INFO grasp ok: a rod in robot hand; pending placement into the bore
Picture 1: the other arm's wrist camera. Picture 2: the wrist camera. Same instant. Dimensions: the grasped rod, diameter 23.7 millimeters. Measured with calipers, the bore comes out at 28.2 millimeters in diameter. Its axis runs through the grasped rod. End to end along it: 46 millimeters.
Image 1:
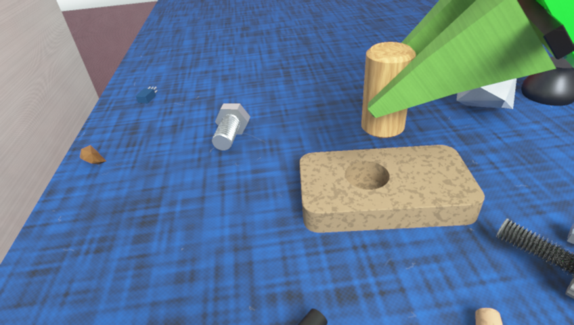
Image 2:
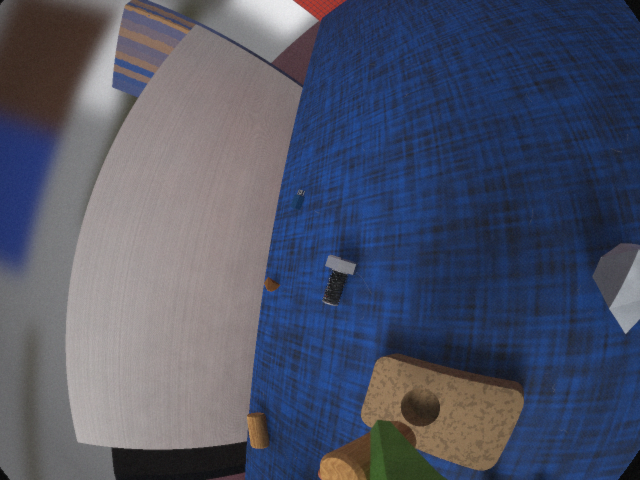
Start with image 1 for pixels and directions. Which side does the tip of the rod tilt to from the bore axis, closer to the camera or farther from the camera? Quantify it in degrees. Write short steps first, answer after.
If it were straight, the rod would be seen about 57° from end-on
It's seen about 57° from end-on
Its back end leans 57 - 57 = 0°
Answer: 0°
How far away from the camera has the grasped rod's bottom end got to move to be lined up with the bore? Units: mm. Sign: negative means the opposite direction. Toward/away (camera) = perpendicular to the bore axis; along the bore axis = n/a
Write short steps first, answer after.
Image 1: tip at [382, 128], bore at [367, 174]
Image 2: tip at [397, 438], bore at [419, 407]
Let g be the gap along the axis, d the offset away from image 1's camera, and s the offset to the right in image 1
s ≈ 6.2 mm
In image 1 it looks 27.2 mm out along the axis: 0.76 g + 0.65 d - 0.01 s = 27.2
In image 2 it looks 19.2 mm out along the axis: 0.48 g - 0.84 d - 0.24 s = 19.2
Solving: g = 38.2 mm, d = -2.8 mm
Answer: 2.8
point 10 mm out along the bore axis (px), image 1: [368, 162]
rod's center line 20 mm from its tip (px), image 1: [385, 96]
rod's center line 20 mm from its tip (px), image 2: [376, 454]
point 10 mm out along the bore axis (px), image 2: [413, 412]
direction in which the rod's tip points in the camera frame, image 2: [0.72, 0.26, 0.64]
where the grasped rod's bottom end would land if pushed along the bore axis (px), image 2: [424, 415]
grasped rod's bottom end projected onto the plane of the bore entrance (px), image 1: [376, 178]
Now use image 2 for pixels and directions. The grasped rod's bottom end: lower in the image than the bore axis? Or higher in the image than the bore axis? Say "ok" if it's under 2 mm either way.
lower
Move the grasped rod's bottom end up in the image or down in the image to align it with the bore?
up
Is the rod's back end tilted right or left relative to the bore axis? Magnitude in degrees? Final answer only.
0°
